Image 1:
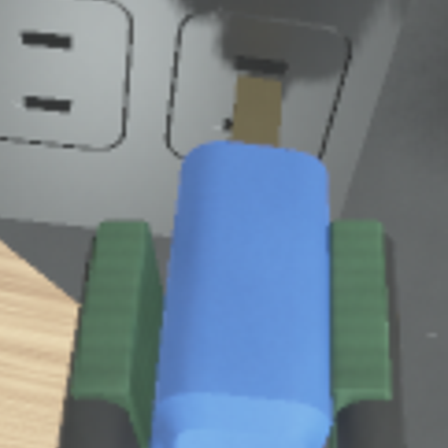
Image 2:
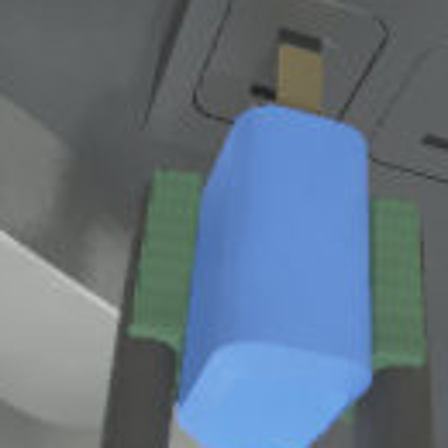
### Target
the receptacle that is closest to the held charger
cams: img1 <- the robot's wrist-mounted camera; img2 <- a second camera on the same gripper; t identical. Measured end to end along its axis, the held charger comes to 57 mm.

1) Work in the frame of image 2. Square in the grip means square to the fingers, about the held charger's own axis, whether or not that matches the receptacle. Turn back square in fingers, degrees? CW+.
-10.8°
